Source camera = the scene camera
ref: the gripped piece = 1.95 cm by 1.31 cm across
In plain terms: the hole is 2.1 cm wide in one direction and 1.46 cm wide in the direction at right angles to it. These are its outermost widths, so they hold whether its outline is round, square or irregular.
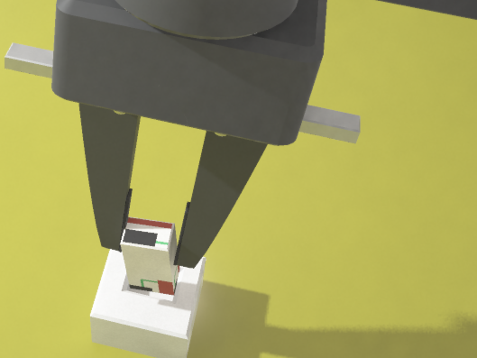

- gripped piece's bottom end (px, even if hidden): [155, 279]
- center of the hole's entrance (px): [153, 279]
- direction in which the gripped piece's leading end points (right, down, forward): [0.14, 0.62, 0.77]
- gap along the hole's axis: 11 mm
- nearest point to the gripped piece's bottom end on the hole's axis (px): [153, 267]
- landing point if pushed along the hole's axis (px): [154, 291]
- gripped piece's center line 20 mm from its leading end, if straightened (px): [156, 255]

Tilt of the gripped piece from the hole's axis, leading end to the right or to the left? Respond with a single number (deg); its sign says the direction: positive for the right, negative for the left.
6

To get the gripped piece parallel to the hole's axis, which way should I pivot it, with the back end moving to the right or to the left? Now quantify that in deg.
6° right

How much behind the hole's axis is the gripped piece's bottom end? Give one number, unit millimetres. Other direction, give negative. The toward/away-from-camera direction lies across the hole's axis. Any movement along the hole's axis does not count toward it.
-6

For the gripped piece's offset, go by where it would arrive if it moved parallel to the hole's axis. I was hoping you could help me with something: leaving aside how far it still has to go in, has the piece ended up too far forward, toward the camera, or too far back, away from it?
forward

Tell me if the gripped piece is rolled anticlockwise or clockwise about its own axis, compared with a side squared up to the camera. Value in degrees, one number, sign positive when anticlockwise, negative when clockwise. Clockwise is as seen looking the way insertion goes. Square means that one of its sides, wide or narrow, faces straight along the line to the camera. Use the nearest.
-20

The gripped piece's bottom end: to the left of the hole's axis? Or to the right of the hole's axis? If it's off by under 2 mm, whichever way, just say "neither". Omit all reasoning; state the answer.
neither
